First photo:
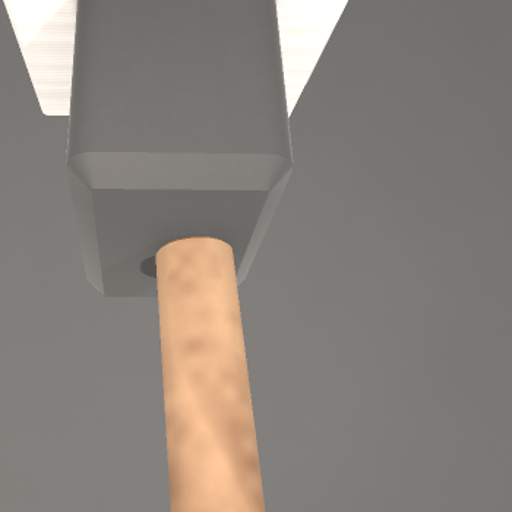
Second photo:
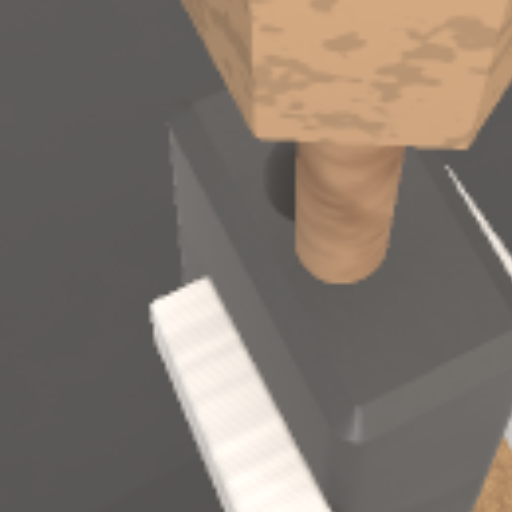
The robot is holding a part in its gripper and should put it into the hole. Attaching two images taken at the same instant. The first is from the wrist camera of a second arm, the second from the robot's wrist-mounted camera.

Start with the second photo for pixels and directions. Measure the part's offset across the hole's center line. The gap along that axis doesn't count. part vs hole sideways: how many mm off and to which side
2.5 mm, right

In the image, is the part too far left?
No

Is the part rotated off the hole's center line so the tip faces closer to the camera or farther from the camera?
Farther

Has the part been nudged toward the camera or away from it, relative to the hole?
Toward it

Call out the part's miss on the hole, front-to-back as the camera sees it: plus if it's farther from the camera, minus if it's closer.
-5.8 mm
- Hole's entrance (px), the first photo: (180, 267)
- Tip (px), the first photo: (193, 250)
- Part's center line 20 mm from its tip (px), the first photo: (213, 463)
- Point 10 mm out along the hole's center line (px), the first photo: (182, 360)
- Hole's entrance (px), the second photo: (316, 176)
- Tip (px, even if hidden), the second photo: (341, 240)
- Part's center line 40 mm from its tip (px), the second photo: (359, 57)
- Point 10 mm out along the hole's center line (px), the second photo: (320, 125)
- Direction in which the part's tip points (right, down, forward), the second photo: [-0.04, 0.38, 0.92]
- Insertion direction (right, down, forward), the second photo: [-0.05, 0.46, 0.89]
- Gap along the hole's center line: 0.5 mm
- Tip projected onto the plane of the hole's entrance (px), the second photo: (340, 242)
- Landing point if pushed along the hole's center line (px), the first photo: (193, 246)

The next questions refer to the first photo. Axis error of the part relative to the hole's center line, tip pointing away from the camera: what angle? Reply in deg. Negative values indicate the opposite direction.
+4

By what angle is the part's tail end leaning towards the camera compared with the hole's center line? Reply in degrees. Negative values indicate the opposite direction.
+4
